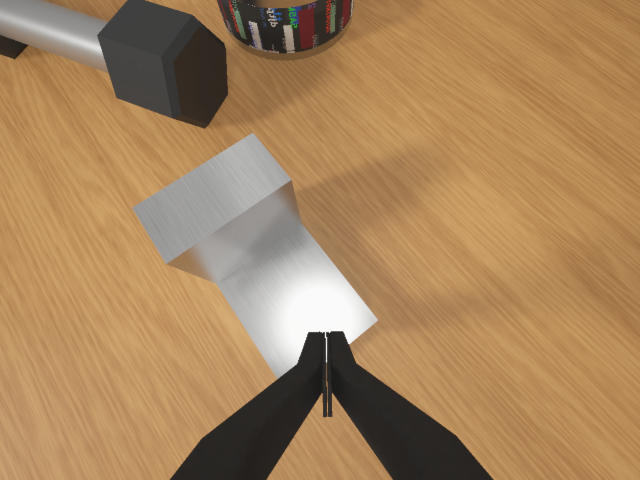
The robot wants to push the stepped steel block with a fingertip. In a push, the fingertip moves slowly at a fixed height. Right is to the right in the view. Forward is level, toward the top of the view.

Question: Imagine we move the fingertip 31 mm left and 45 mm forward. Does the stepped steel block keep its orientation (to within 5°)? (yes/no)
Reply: yes

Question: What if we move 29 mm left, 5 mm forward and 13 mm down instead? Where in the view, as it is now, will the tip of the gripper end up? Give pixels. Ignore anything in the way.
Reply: (261, 331)

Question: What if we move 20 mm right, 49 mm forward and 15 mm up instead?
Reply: (375, 212)

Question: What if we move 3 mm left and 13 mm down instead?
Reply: (318, 342)

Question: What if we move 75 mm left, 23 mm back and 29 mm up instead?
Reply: (54, 440)
